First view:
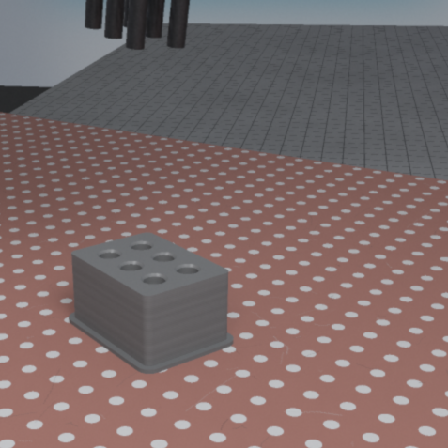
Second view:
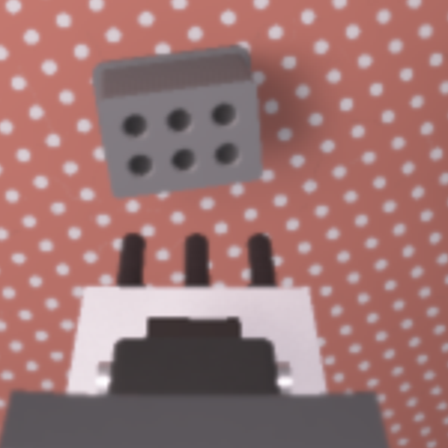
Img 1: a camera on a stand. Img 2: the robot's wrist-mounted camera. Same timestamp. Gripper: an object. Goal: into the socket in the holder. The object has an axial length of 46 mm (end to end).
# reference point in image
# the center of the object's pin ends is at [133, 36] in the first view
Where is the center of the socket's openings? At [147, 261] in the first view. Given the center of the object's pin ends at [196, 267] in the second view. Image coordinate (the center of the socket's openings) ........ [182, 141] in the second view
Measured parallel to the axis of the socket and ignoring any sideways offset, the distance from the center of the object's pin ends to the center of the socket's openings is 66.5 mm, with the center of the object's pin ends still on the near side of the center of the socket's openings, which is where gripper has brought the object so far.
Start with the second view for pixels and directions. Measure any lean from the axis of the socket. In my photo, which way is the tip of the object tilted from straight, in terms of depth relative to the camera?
Toward the camera
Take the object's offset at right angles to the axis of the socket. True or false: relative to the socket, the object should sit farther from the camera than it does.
True
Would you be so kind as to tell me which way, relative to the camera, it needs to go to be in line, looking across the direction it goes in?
Away from the camera
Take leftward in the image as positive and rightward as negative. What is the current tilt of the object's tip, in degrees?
-6°
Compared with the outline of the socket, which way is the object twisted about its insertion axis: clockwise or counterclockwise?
It's twisted clockwise.
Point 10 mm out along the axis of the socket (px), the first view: [147, 230]
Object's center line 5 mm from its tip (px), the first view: [134, 17]
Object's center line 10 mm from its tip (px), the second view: [196, 300]
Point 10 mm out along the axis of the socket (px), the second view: [186, 158]
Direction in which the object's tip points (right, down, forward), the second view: [-0.01, -0.41, 0.91]
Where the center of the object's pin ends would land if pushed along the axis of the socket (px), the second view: [170, 125]
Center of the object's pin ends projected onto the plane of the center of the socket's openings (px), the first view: [138, 268]
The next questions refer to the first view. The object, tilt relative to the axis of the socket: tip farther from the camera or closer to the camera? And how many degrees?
Farther, 3 degrees
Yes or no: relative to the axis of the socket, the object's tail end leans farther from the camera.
No
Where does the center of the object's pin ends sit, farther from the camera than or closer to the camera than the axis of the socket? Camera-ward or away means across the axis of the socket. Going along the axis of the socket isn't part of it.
Closer
